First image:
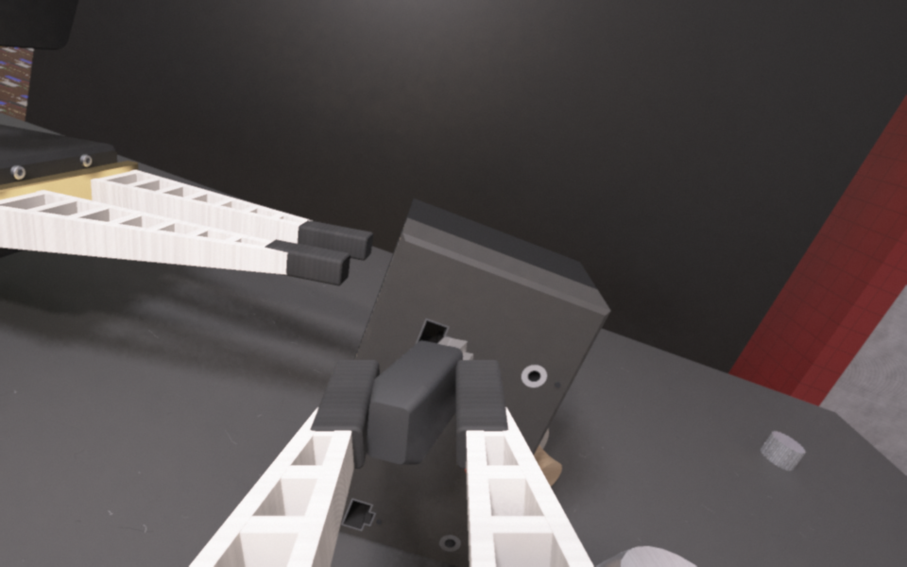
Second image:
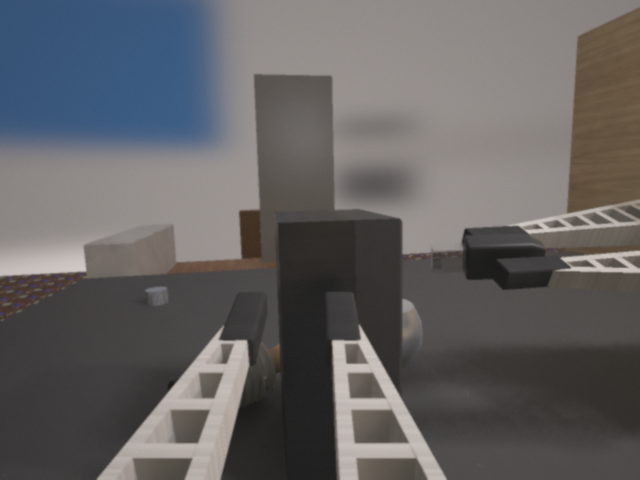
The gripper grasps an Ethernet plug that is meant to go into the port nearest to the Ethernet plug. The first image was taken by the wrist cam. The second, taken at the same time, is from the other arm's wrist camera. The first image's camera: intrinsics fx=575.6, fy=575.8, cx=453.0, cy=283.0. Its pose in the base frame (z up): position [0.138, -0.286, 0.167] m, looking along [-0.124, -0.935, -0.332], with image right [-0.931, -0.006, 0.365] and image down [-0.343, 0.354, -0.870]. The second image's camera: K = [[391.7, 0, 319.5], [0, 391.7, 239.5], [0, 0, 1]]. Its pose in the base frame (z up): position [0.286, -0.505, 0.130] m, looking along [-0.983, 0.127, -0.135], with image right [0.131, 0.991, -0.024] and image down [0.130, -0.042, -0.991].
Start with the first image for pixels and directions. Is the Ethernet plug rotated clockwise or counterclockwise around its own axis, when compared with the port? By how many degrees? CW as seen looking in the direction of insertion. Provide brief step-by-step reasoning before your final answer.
Across its tip, its midline runs from [439, 355] to [469, 361]
Matched to the port, that would run from [440, 351] to [467, 365]
So it's rolled about 17° counterclockwise
So: counterclockwise, 17°
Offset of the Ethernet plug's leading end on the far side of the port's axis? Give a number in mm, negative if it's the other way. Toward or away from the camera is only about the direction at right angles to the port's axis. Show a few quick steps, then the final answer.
The first image: tip at [453, 358], port at [430, 339]
The second image: tip at [431, 258], port at [388, 279]
Let g be the gap along the axis, d the offset away from the first image's camera, and s the offset to the right in the first image
s ≈ 7.3 mm
In the first image it looks 4.6 mm out along the axis: 0.45 g + 0.89 d - 0.04 s = 4.6
In the second image it looks 20.9 mm out along the axis: 0.96 g - 0.16 d - 0.25 s = 20.9
Solving: g = 22.7 mm, d = -6.0 mm
So: -6.0
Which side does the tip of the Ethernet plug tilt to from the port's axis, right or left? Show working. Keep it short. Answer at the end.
Tip at [453, 358]
30 mm back along its center line: [417, 399]
If it were straight, that would be at [453, 419]
The difference has a component of 37.6 px left
At about 4.32 px/mm, that's 37.6 / 4.32 = 8.7 mm
Its back end leans asin(8.7 / 30) = 17° that way, so its tip points right
So: right
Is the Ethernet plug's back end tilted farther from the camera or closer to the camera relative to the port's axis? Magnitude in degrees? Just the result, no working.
closer, 8°
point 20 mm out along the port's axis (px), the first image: [427, 370]
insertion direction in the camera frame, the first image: [0.00, -0.36, 0.93]
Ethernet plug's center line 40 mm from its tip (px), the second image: [522, 256]
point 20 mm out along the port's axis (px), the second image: [430, 277]
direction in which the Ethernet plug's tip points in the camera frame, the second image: [-0.98, 0.03, 0.19]
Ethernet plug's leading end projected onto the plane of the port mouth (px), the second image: [385, 260]
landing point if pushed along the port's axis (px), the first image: [454, 324]
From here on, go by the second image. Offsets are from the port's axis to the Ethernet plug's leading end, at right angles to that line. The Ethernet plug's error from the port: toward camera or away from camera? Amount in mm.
Away from camera, 3.2 mm.
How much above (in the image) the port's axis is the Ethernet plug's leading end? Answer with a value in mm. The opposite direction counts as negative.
+8.8
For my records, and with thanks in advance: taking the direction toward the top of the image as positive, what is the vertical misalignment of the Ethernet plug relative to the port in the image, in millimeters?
+8.8 mm
